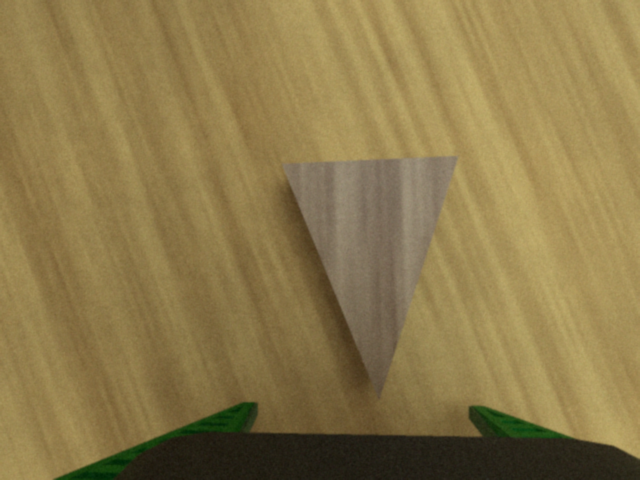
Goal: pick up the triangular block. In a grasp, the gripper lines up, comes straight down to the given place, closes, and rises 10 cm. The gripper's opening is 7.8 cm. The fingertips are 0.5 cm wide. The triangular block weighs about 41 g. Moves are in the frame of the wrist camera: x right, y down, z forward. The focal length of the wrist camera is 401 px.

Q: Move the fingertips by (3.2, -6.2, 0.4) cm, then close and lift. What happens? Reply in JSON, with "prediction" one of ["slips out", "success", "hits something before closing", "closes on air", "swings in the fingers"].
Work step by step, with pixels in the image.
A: Open fingertips: (343, 243) and (549, 243)
Their height above the table: 1.3 cm
Way in: a finger hits the triangular block at (341, 248).
Answer: {"prediction": "hits something before closing"}

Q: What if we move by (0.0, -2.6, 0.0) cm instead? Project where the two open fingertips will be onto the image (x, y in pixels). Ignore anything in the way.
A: (258, 339) and (468, 341)

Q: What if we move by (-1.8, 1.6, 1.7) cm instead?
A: (220, 430) and (408, 433)
